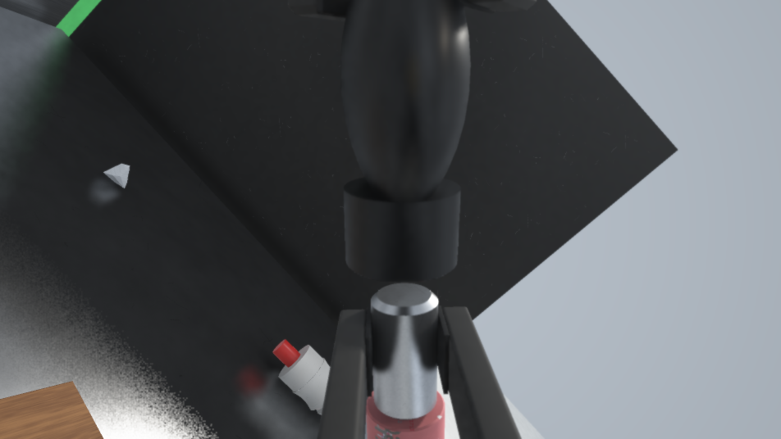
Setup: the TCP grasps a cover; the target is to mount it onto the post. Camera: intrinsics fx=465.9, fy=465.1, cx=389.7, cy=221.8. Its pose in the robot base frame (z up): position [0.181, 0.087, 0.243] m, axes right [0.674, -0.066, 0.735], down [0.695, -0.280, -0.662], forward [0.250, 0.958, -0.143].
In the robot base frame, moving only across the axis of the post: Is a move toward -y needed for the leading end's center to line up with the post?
No
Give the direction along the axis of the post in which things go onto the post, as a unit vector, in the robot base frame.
[0.75, 0.00, -0.66]
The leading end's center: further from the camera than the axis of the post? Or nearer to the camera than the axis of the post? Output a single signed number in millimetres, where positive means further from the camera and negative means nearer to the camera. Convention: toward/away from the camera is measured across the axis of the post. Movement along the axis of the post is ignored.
-28
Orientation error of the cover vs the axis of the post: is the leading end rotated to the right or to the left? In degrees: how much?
Left, 1.1°
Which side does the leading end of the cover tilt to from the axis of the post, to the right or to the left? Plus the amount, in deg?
Left, 1.1°
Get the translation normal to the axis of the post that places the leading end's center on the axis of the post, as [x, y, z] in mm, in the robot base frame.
[2.1, 28.0, 2.3]
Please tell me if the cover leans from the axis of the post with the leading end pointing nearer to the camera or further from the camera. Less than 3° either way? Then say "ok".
ok
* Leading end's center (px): (401, 259)
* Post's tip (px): (404, 294)
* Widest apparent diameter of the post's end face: 55 px
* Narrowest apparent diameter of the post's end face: 23 px
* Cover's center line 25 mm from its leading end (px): (402, 157)
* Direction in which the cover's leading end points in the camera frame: [0.00, 0.95, 0.32]
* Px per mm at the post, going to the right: 3.2
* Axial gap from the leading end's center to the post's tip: 23 mm
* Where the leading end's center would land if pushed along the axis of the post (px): (402, 341)
